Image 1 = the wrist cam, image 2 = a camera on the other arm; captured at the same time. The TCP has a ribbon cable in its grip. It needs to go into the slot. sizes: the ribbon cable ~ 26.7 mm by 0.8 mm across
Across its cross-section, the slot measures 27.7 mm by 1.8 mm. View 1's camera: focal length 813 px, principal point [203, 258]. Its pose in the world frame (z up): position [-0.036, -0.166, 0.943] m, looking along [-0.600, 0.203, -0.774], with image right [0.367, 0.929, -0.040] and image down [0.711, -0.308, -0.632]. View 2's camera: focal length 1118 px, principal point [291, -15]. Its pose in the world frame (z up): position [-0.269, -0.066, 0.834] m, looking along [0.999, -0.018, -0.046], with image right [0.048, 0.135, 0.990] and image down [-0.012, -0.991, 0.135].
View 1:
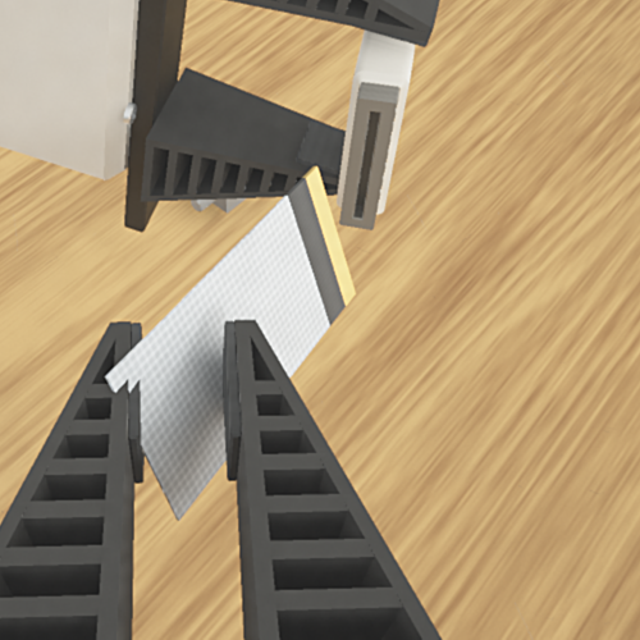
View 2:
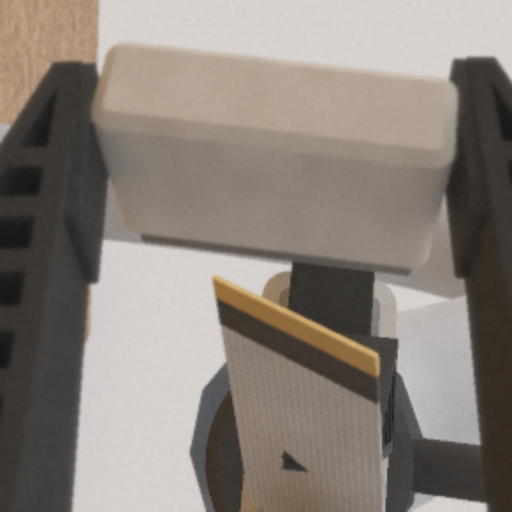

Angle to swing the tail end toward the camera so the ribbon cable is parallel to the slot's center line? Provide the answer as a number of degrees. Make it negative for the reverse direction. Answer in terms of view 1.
-6
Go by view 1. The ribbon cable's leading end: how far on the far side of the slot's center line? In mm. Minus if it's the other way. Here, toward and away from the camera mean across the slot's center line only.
-2
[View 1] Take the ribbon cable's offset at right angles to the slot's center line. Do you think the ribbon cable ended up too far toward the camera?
Yes
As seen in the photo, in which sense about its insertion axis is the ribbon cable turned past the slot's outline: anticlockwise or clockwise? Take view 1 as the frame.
anticlockwise
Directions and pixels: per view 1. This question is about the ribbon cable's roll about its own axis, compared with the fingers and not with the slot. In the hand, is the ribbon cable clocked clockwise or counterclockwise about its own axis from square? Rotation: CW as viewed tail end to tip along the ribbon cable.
Counterclockwise
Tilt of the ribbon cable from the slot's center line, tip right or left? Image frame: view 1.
Right
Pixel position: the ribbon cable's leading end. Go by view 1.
[335, 232]
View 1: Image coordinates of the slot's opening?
[365, 169]
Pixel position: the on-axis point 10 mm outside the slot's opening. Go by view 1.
[358, 204]
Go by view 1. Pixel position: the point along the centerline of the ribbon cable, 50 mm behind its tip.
[171, 421]
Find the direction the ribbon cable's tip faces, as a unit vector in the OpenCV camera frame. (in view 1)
[0.56, -0.55, 0.62]
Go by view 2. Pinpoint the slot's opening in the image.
[278, 231]
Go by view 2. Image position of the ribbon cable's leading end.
[291, 314]
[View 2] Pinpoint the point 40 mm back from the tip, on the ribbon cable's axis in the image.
[309, 483]
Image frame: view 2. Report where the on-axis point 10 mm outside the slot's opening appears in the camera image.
[279, 262]
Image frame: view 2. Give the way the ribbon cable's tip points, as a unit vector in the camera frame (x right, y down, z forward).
[-0.07, -0.82, -0.56]
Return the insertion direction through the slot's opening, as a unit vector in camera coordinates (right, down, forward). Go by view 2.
[0.00, -0.58, -0.81]
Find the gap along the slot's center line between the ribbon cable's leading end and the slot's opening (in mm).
20 mm
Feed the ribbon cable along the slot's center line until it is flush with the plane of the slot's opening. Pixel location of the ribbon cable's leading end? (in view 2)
[291, 256]
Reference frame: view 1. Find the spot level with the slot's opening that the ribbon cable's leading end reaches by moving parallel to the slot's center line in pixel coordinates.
[351, 158]
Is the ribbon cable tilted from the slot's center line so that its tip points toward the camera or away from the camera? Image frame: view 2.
Away
